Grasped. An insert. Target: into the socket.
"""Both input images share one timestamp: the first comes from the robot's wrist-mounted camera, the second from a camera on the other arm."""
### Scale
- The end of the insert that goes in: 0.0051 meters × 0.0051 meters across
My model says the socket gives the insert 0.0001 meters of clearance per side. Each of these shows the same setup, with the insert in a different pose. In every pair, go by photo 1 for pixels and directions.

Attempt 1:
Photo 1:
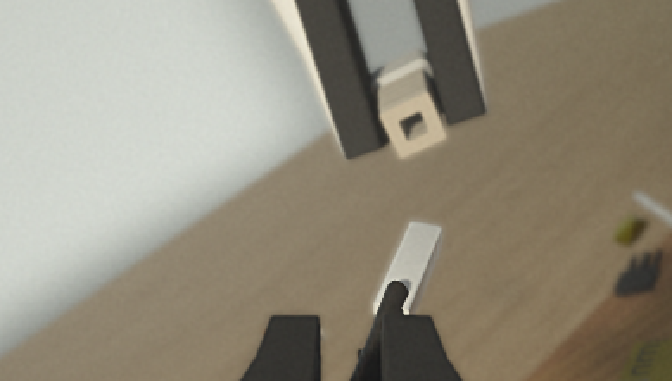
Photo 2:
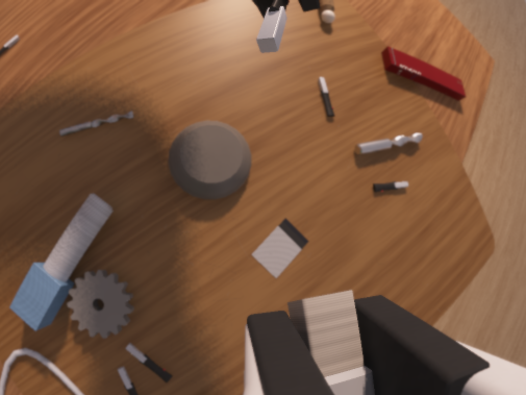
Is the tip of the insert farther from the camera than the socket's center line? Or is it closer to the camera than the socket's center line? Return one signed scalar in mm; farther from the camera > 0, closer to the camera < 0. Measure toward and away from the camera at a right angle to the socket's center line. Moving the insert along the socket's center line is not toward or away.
-9.3
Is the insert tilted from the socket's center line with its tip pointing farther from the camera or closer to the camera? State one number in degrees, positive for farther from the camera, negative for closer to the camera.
-6.4
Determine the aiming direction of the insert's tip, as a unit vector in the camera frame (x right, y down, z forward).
[0.32, -0.73, 0.61]

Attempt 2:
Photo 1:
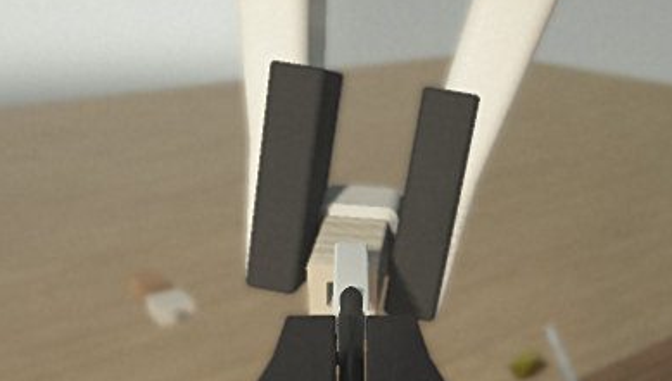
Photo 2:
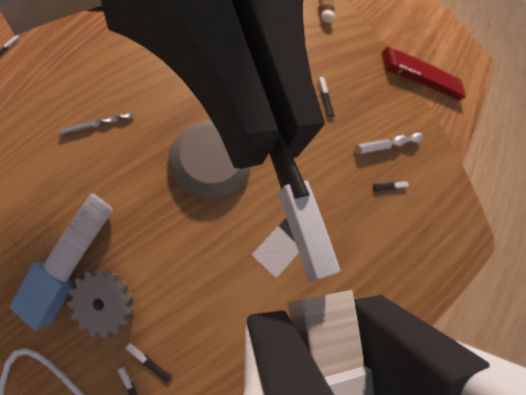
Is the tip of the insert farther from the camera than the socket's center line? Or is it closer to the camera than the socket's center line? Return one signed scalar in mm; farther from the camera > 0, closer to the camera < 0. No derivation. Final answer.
-10.1
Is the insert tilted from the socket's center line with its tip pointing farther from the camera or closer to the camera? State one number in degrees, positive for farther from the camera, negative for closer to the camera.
3.1
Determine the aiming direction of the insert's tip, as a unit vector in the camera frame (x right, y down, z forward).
[0.00, -0.64, 0.77]

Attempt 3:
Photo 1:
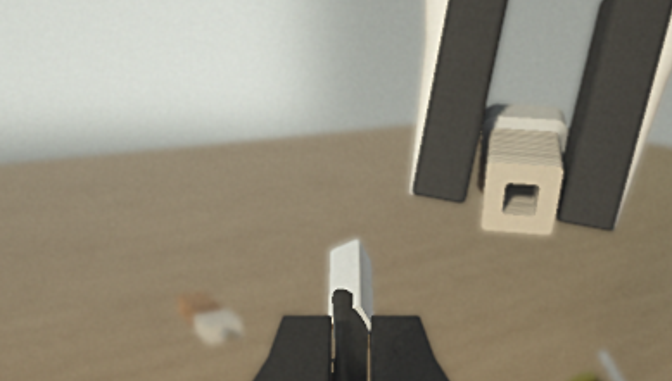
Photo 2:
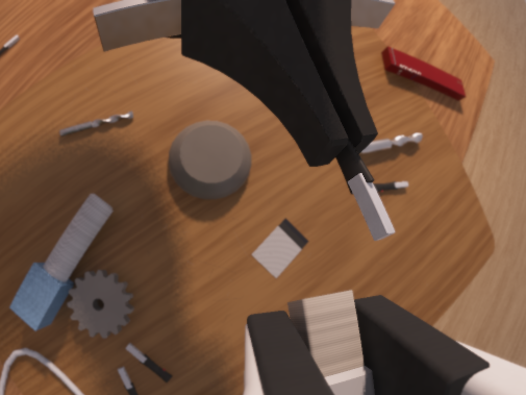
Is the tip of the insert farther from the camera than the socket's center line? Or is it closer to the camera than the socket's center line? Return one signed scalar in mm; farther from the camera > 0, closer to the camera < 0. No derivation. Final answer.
8.6
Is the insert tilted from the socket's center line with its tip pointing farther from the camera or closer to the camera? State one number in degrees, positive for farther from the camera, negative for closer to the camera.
-2.2
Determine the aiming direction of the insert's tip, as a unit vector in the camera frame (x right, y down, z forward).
[0.00, -0.64, 0.77]

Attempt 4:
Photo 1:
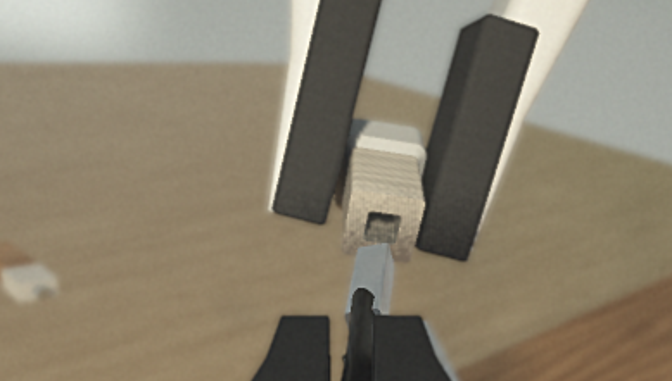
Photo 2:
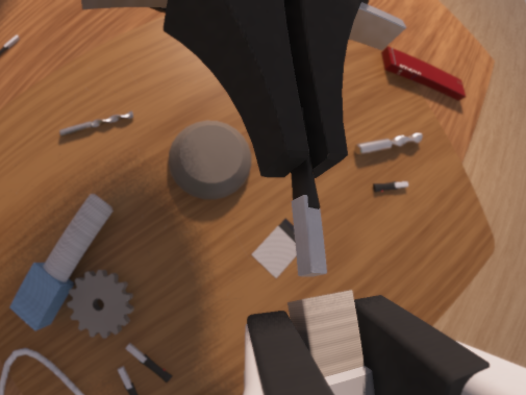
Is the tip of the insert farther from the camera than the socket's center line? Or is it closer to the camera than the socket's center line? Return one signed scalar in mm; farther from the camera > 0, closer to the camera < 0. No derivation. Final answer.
2.4
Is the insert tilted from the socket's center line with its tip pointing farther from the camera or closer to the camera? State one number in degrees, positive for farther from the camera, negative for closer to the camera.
1.1
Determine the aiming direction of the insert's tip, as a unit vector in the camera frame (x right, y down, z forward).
[0.11, -0.63, 0.77]

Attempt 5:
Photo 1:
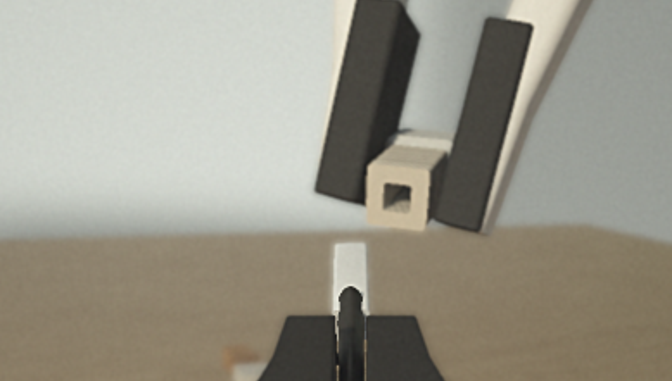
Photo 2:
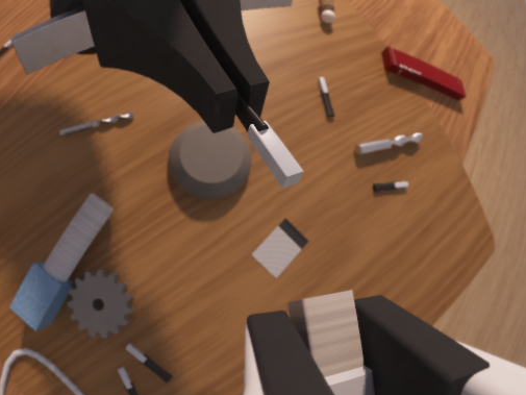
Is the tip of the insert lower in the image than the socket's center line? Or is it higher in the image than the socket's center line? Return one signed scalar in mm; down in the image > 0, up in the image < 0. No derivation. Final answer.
1.2
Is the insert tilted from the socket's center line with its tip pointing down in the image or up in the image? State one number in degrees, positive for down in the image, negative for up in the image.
-10.3
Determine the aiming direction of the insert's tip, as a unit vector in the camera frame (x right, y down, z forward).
[0.00, -0.64, 0.77]

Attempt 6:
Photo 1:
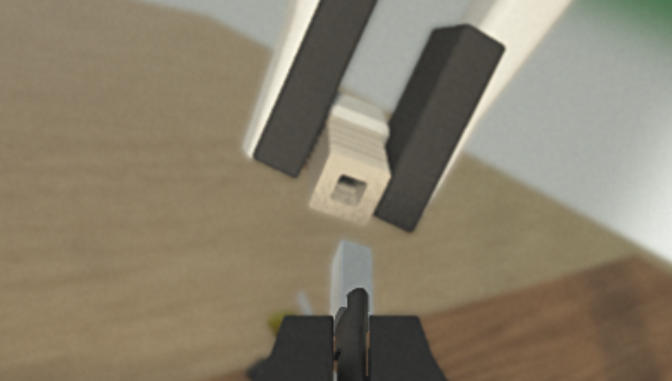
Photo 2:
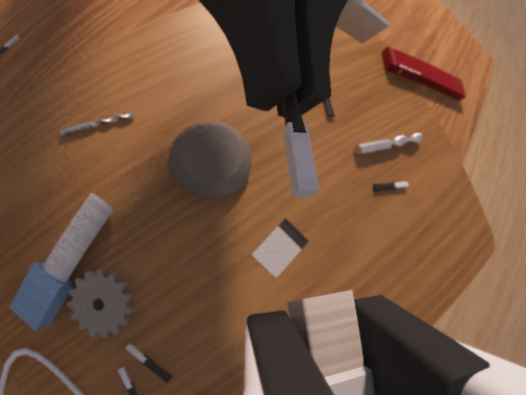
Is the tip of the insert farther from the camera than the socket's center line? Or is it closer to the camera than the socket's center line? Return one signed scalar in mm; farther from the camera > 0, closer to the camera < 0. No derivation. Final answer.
-1.5
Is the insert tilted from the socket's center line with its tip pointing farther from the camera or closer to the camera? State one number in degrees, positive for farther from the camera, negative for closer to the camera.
2.4
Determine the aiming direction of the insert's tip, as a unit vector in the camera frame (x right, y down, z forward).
[0.00, -0.64, 0.77]
